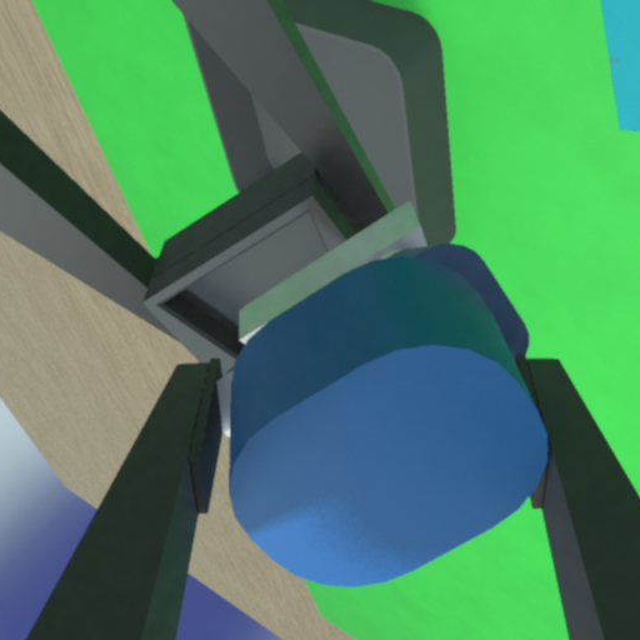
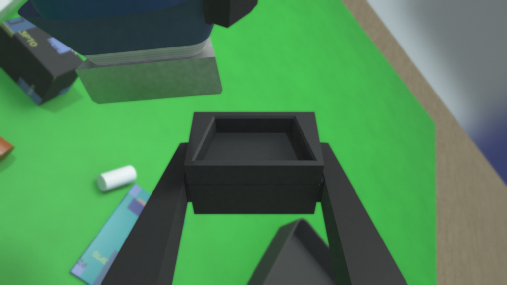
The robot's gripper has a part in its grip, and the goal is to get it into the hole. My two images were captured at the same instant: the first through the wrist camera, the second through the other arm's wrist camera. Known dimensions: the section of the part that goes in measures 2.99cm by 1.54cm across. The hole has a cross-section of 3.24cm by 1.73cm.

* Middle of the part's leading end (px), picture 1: [351, 291]
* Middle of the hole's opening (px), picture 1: [263, 296]
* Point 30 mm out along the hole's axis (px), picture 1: [246, 400]
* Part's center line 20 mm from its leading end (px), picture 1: [366, 362]
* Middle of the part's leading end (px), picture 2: [164, 80]
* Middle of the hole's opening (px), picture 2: [254, 136]
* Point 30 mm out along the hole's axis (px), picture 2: [254, 43]
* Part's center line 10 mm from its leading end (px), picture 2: [151, 42]
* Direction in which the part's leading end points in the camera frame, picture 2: [0.12, 0.71, 0.70]
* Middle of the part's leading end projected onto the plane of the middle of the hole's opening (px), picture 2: [178, 144]
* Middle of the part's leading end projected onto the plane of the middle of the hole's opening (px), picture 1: [352, 222]
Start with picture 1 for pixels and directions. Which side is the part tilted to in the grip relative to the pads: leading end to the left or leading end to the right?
Left
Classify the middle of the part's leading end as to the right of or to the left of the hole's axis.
Right
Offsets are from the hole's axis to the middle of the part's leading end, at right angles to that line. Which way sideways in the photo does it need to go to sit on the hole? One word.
left
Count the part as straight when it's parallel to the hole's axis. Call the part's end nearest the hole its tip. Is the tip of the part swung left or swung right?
It's swung left.
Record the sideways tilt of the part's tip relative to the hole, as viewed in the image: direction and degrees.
Left, 6°
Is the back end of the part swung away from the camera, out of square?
No
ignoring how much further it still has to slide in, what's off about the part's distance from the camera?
it's too close
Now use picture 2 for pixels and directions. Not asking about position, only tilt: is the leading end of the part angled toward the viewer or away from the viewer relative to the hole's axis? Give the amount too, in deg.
2° toward
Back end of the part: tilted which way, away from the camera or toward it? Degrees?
Away from the camera, 2°
